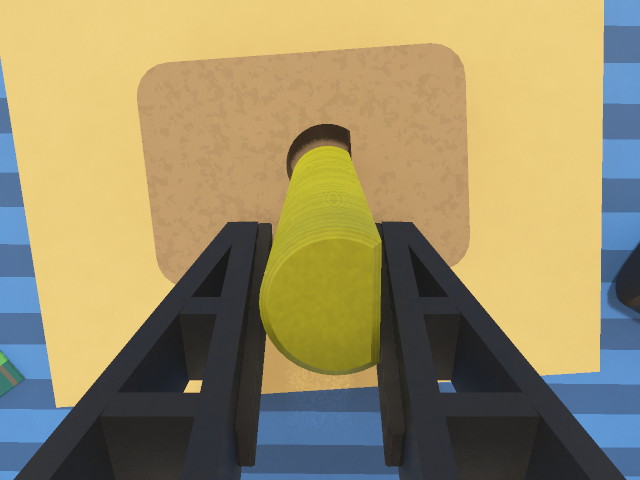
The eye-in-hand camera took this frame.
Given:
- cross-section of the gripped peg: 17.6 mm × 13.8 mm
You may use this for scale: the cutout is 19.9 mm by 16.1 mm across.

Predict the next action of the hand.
Twist the gripped peg 4 degrees counterclockwise, as seen from its rear end. Move the gripped peg 4.0 mm up in the image. Then push it straight in.
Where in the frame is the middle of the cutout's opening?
(326, 164)
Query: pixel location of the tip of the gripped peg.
(327, 181)
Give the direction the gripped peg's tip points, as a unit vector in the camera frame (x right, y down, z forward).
[0.00, -0.22, 0.98]
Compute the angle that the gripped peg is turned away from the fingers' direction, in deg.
22 degrees
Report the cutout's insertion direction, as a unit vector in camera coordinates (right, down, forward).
[0.00, -0.22, 0.98]
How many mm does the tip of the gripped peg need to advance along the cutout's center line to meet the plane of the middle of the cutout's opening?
Hard to tell from nearly end-on: about 0 to 7 mm. A side view would settle it.
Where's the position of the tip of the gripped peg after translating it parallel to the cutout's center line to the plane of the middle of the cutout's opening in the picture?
(327, 180)
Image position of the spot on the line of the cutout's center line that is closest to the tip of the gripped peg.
(326, 165)
